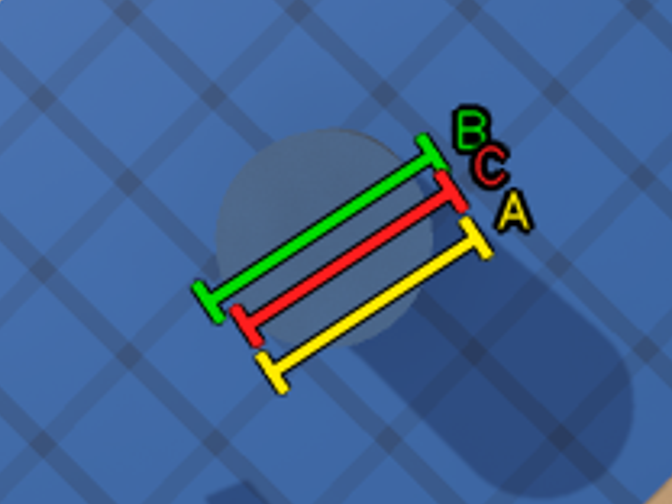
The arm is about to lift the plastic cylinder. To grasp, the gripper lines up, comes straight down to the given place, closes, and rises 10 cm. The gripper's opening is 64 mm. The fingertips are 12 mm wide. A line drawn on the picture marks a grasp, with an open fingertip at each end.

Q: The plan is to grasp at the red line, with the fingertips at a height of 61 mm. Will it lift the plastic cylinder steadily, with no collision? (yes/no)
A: yes
